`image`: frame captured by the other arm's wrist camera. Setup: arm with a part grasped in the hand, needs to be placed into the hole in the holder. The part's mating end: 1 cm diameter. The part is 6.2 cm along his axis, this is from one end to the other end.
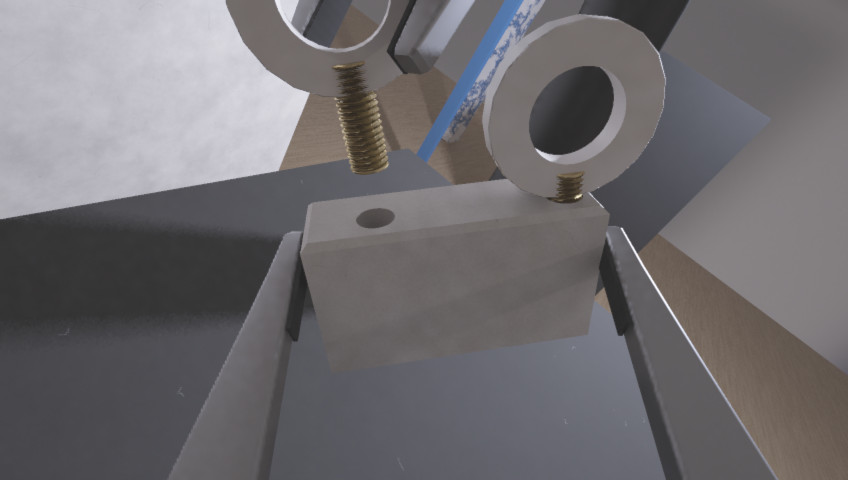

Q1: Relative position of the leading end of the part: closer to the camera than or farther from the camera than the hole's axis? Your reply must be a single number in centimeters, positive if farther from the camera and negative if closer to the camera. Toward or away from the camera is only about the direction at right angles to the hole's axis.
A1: 0.46

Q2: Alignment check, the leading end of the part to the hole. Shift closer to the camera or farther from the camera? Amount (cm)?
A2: closer, 0.46 cm

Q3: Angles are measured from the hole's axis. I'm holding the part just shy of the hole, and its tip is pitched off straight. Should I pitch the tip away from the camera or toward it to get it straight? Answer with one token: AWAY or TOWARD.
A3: AWAY

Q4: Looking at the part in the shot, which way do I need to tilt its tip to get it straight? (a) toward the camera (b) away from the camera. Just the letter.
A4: b

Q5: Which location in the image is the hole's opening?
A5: (375, 217)

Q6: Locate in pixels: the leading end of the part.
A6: (370, 167)

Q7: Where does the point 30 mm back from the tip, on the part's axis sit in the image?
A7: (344, 42)

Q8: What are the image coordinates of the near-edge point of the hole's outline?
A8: (376, 228)

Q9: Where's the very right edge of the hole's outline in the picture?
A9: (394, 215)

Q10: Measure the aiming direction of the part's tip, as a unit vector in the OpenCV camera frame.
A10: [0.13, 0.85, 0.50]

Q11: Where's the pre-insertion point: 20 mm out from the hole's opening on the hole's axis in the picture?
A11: (365, 146)

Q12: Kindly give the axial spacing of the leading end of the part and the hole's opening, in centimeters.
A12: 1.23 cm

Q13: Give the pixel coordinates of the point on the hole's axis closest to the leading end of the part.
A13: (369, 175)

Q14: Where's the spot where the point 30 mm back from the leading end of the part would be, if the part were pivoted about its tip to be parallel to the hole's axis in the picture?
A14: (352, 42)

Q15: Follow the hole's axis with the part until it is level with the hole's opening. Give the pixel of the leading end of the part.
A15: (376, 209)
